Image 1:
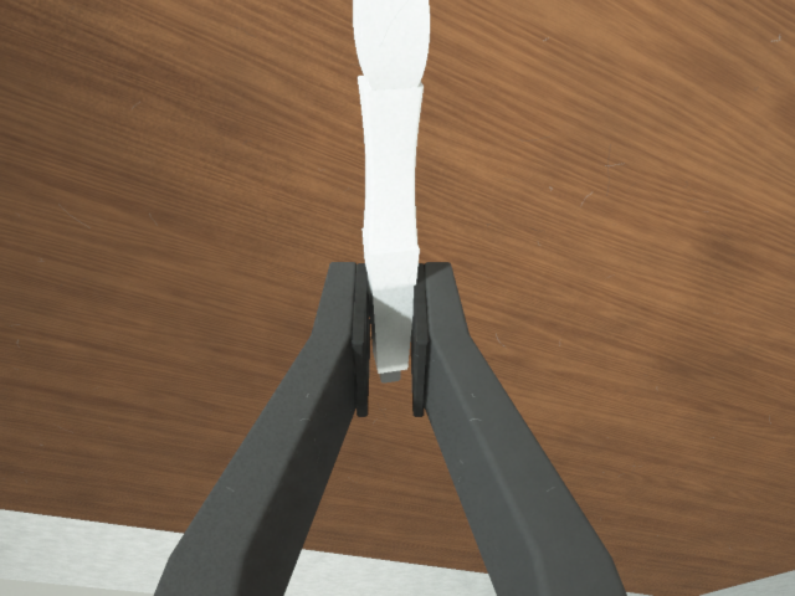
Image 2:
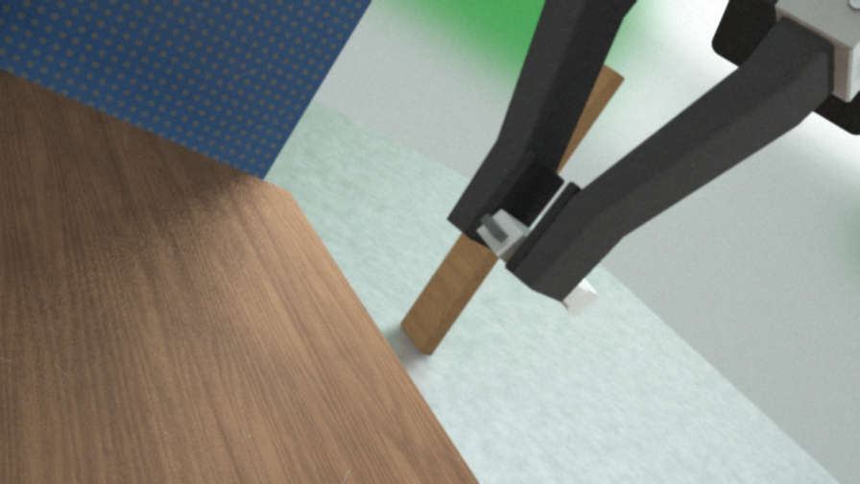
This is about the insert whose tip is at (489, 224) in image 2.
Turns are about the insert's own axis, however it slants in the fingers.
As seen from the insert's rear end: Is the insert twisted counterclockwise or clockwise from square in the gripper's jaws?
counterclockwise
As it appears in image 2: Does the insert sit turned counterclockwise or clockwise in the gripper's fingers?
clockwise
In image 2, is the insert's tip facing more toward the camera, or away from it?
toward
